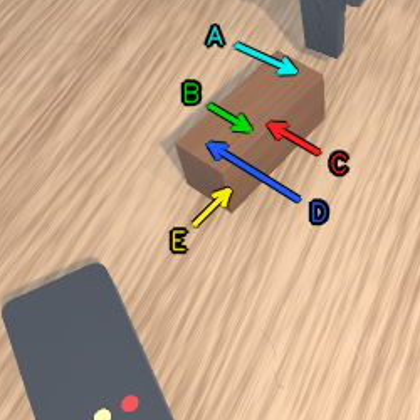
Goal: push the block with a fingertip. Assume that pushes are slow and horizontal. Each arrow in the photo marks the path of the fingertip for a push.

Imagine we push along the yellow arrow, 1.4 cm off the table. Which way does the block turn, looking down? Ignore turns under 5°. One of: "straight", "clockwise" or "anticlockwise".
straight
